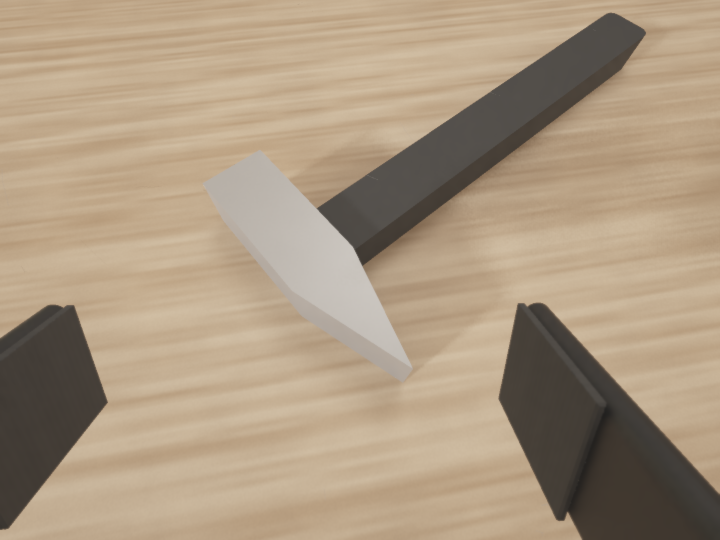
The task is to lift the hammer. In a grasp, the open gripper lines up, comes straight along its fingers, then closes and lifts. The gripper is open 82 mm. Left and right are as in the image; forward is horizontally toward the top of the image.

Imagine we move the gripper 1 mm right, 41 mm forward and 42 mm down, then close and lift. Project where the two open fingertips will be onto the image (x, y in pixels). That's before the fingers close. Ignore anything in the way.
(205, 264) and (445, 264)

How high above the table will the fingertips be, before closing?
24 mm

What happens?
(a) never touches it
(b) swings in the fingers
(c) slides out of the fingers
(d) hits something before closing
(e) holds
e
